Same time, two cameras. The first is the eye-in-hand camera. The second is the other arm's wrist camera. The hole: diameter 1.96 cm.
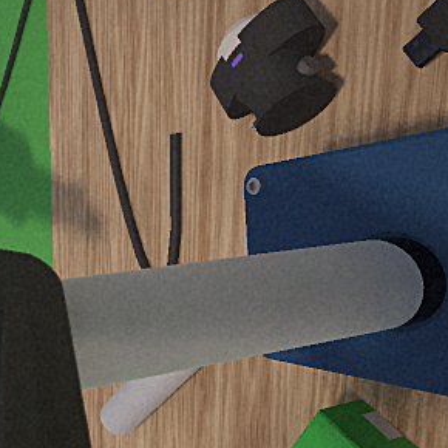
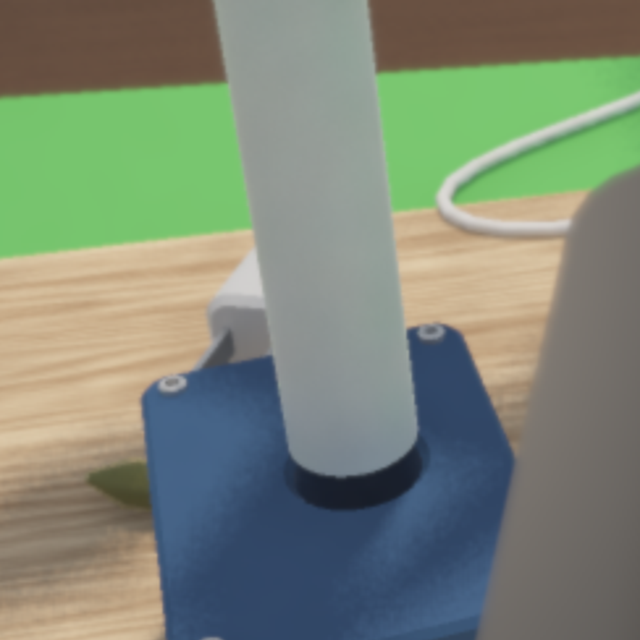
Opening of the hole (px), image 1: (390, 282)
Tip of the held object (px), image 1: (373, 284)
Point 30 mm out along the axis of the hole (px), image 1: (285, 299)
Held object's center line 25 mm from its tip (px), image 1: (284, 299)
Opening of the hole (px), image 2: (357, 463)
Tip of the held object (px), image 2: (353, 435)
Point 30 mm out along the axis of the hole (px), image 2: (333, 296)
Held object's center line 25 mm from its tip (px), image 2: (333, 295)
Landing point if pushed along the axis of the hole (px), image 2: (357, 463)
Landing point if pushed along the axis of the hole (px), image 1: (390, 282)
